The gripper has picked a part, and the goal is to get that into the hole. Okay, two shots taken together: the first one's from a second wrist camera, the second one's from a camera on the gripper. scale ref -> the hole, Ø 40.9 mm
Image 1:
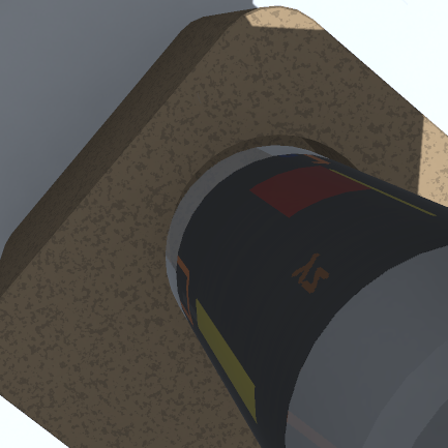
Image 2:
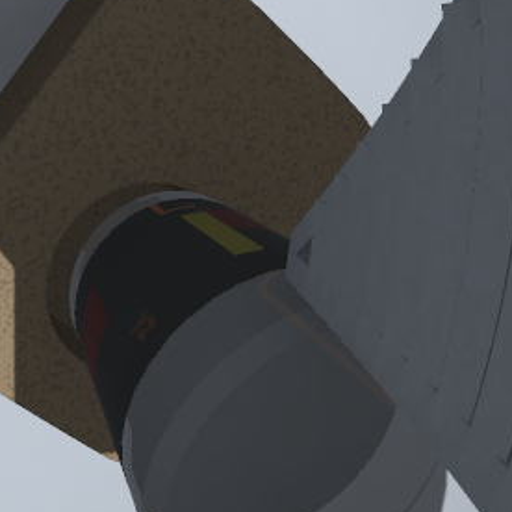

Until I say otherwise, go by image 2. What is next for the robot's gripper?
Tilt the part's rear end 5 deg right, pivoting on its leading end. Shift the part 3.0 mm left. Then push it straight in.
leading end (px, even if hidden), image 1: (266, 246)
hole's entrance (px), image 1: (275, 239)
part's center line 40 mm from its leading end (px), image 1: (396, 360)
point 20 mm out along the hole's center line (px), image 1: (315, 280)
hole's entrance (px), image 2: (144, 282)
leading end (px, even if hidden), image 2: (165, 287)
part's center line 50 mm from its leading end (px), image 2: (267, 410)
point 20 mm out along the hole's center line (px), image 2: (181, 318)
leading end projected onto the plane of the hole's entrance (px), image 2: (158, 281)
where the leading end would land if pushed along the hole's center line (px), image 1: (259, 239)

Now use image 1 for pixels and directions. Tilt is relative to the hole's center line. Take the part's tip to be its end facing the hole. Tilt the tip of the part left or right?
Right

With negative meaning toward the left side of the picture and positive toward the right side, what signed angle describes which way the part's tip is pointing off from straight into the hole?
-5°
